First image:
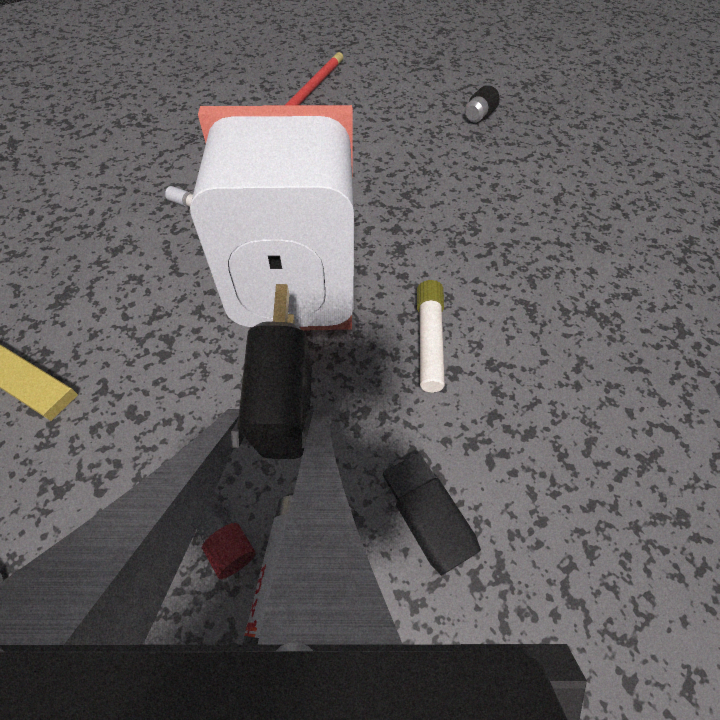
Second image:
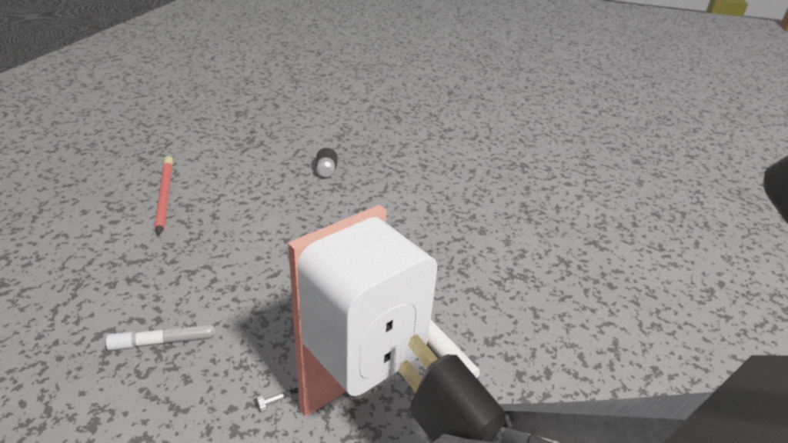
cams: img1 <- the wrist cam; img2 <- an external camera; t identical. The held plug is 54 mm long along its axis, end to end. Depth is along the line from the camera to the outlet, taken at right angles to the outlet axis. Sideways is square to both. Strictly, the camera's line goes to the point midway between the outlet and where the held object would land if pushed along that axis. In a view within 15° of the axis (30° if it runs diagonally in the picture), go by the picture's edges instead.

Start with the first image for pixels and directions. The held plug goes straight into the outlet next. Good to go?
Not yet. Tilt the held plug's tail end 12° towards the camera, pivoting on its tip. Move the held plug 3 mm left. Then guide it straight in.
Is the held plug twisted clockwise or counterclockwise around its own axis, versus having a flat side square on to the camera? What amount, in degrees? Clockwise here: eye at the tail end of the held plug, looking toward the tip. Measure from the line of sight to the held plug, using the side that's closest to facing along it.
8° counterclockwise
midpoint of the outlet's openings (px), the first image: [279, 283]
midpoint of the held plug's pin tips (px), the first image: [286, 303]
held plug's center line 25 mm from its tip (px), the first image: [281, 365]
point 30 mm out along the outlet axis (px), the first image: [274, 347]
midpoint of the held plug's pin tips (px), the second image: [406, 351]
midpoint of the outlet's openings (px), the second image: [388, 342]
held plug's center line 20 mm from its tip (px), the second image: [433, 384]
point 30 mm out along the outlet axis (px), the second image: [430, 382]
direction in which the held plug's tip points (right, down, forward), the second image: [-0.59, -0.64, 0.50]
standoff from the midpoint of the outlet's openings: 10 mm
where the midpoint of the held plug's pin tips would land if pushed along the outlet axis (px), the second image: [393, 339]
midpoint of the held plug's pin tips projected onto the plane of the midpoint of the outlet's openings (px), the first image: [287, 283]
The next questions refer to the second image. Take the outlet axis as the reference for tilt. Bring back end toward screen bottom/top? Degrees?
Toward screen top, 8°
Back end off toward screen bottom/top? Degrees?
Toward screen bottom, 8°
